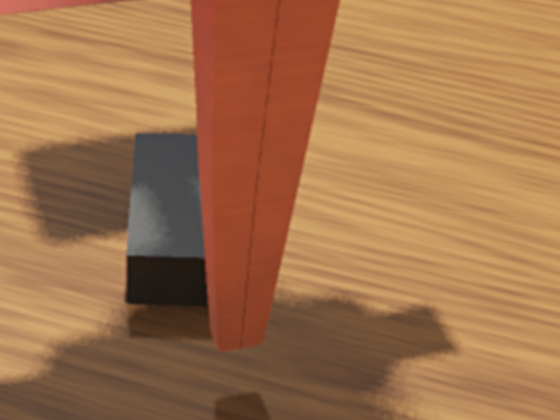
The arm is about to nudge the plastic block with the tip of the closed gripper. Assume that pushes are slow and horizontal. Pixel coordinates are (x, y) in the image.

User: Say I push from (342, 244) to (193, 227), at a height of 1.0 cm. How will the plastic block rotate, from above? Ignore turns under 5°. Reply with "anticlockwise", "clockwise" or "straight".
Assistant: clockwise
